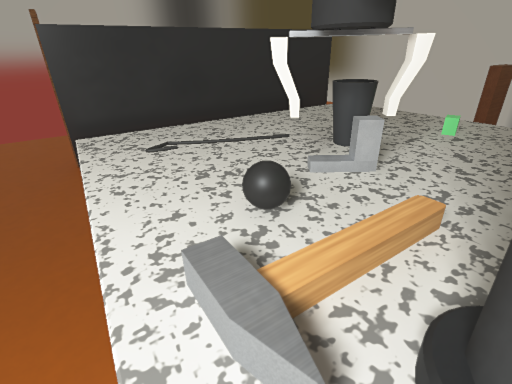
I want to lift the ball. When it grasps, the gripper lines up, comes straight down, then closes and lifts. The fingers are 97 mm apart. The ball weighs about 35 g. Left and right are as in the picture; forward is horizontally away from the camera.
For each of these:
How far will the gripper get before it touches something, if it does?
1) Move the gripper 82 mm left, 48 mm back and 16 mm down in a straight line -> All the way
